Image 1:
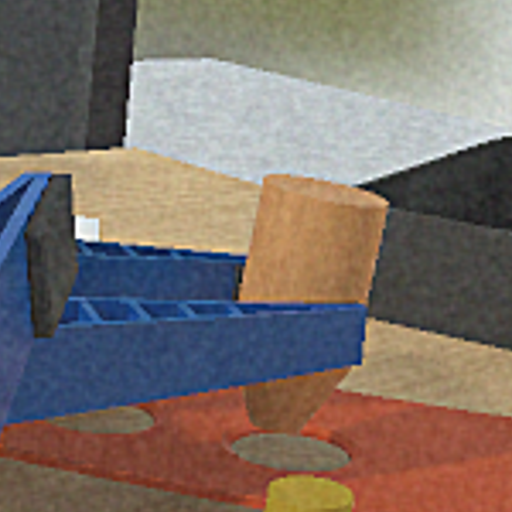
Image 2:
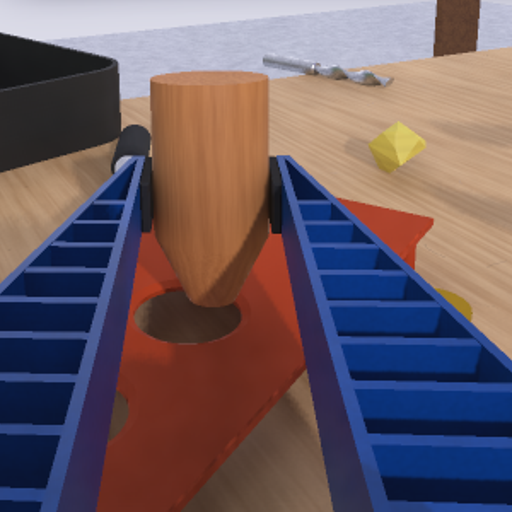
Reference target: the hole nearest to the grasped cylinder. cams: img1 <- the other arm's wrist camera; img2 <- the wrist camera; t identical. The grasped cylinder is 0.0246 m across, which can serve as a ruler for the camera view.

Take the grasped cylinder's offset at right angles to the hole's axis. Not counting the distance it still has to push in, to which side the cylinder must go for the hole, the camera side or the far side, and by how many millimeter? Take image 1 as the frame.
To the far side, 7.7 mm.

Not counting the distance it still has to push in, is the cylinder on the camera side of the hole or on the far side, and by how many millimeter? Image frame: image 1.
On the camera side, 7.7 mm.

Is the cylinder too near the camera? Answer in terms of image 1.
Yes

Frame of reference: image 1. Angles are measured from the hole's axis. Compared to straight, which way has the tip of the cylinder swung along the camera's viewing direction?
Toward the camera

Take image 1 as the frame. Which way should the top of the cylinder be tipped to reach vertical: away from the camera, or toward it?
toward

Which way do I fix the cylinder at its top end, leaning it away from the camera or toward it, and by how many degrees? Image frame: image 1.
Toward the camera, 2.6°

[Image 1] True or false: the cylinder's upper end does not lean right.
false

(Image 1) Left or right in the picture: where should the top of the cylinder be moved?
Left

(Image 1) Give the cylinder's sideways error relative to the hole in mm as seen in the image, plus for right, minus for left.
-3.8 mm

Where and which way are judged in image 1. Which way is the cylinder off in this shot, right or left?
It's off to the left.
